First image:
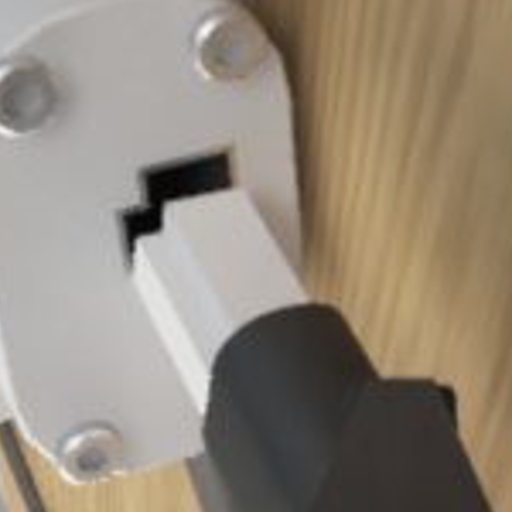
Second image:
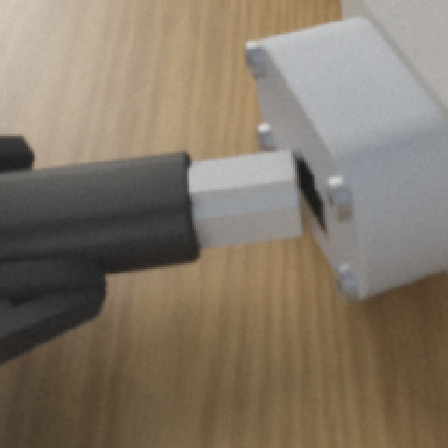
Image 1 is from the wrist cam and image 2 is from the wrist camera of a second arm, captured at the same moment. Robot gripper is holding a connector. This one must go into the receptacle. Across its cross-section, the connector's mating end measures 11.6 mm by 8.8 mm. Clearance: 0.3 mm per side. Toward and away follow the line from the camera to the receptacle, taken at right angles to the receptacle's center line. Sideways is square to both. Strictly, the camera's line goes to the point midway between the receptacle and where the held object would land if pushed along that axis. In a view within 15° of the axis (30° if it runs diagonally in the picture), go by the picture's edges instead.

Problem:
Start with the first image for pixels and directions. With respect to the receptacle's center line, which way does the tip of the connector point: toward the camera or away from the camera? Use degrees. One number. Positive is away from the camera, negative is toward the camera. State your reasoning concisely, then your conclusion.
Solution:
If it were straight, the connector would be seen about 38° from end-on
It's seen about 52° from end-on
Its back end leans 52 - 38 = 14° away from the camera, so its tip points toward the camera
Answer: -14

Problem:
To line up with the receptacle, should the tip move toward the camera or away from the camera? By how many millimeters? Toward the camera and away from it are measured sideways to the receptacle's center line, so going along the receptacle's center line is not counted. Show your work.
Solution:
The first image: tip at (197, 243), receptacle at (194, 224)
The second image: tip at (297, 192), receptacle at (310, 194)
Let g be the gap along the axis, d the offset away from the first image's camera, and s the offset to the right in the first image
s ≈ -0.7 mm
In the first image it looks 1.4 mm out along the axis: 0.6 g + 0.8 d = 1.4
In the second image it looks 1.7 mm out along the axis: 0.98 g + 0.19 d + 0.07 s = 1.7
Solving: g = 1.7 mm, d = 0.5 mm
Answer: toward, 0.5 mm

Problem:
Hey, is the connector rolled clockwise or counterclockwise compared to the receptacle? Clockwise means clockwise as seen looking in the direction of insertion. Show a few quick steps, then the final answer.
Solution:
Across its tip, its midline runs from (146, 255) to (246, 232)
Matched to the receptacle, that would run from (146, 258) to (246, 229)
So it's rolled about 6° clockwise
Answer: clockwise
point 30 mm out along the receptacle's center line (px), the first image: (349, 435)
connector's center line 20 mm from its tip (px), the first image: (297, 425)
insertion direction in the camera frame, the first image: [-0.48, -0.54, 0.70]
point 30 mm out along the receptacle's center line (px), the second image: (104, 257)
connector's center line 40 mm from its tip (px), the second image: (12, 229)
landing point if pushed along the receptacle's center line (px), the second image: (308, 188)
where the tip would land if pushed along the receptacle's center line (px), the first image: (190, 233)

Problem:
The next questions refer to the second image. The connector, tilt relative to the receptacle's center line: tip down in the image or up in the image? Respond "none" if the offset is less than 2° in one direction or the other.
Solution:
down

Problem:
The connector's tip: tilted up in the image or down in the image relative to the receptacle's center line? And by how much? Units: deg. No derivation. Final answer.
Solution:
down, 10°
